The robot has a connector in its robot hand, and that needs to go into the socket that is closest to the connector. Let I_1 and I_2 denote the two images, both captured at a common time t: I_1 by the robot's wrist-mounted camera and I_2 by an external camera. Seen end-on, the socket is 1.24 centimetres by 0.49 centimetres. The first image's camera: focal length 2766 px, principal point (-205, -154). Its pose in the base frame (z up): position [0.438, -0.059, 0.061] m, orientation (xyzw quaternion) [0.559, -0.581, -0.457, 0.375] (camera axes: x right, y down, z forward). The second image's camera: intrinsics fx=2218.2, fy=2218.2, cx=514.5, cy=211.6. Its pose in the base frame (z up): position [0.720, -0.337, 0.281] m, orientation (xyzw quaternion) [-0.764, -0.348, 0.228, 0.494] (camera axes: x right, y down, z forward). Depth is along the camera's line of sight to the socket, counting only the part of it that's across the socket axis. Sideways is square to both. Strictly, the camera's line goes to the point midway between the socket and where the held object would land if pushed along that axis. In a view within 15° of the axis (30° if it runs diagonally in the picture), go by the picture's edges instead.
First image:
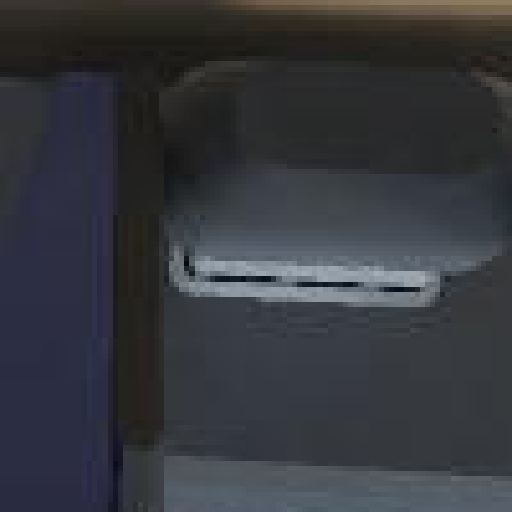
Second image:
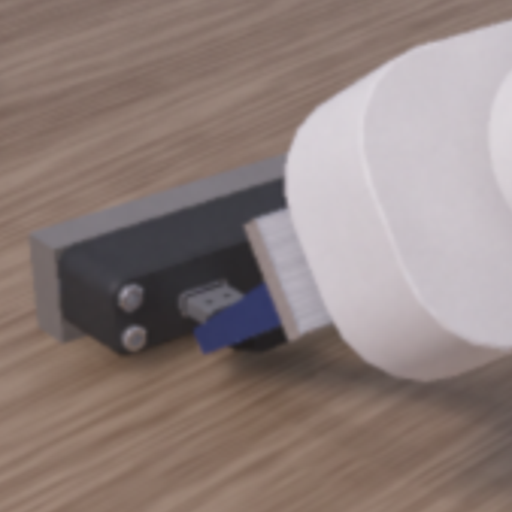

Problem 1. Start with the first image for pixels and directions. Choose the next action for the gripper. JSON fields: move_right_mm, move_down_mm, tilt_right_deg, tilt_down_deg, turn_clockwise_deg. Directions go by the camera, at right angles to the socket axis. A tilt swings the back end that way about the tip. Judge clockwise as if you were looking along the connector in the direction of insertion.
{"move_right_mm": -0.1, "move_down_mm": -0.1, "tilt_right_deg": 0, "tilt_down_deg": 0, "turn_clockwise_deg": 0}

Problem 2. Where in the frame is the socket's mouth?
(304, 239)

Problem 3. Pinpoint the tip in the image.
(309, 237)

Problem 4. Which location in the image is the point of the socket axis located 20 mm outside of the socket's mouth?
(340, 163)

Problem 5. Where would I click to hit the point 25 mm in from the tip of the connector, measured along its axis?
(357, 138)

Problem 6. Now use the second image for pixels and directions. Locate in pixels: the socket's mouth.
(204, 297)

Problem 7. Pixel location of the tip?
(206, 299)

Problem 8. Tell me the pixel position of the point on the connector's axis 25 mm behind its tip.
(263, 333)

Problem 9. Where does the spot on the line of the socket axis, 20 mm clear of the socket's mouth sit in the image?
(249, 325)

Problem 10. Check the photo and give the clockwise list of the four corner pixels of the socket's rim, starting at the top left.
(182, 296), (224, 281), (225, 299), (184, 314)

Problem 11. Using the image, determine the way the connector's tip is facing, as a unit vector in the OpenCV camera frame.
[-0.65, -0.31, 0.69]

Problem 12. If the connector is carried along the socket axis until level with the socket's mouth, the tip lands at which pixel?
(203, 297)

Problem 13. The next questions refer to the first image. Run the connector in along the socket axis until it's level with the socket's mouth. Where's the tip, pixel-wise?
(307, 241)
